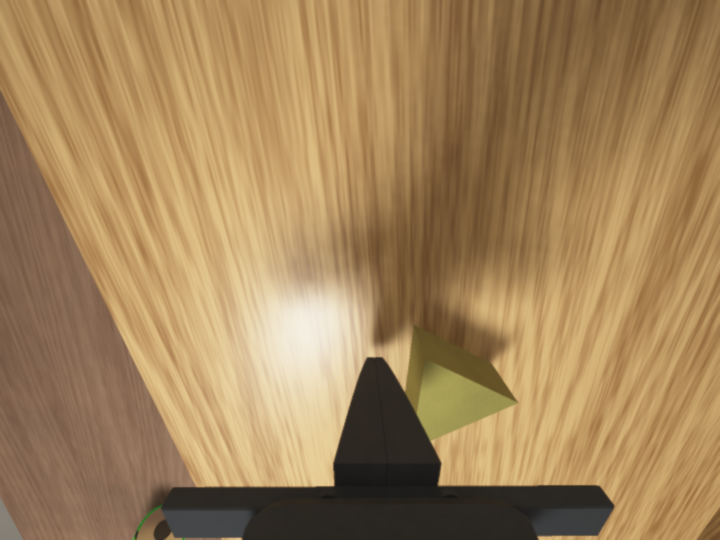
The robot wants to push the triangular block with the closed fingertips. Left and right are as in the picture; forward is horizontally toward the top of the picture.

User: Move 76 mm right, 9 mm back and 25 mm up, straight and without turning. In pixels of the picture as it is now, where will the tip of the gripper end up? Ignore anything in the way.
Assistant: [540, 415]

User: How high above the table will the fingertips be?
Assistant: 35 mm

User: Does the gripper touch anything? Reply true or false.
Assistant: true
